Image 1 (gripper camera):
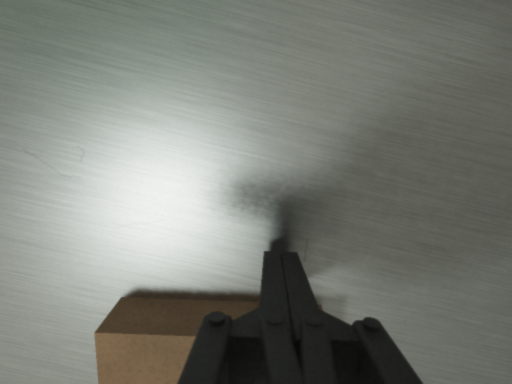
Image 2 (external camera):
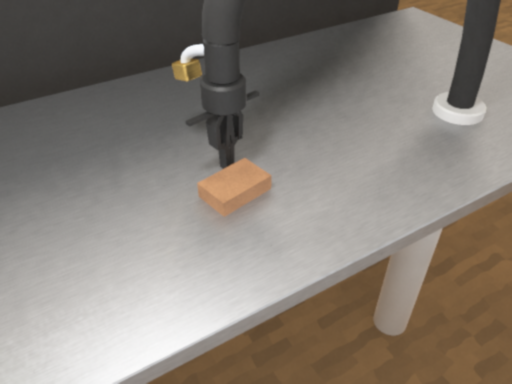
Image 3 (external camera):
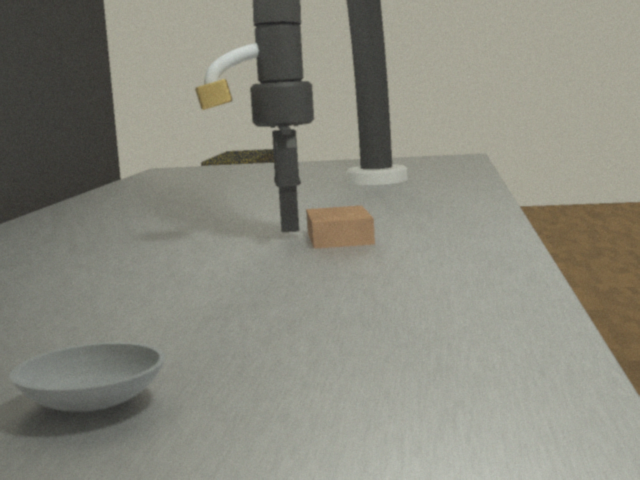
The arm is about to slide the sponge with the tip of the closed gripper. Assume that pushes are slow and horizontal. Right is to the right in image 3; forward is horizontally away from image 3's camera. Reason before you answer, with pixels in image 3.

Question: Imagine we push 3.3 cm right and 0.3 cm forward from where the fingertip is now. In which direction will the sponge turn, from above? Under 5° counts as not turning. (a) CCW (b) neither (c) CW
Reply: Center of mass: [339, 226]
Path: [290, 231] to [322, 228]
Looking along the push, its line passes 2.5 cm left of the center of mass.
Pushing on the left turns it clockwise.
Answer: c
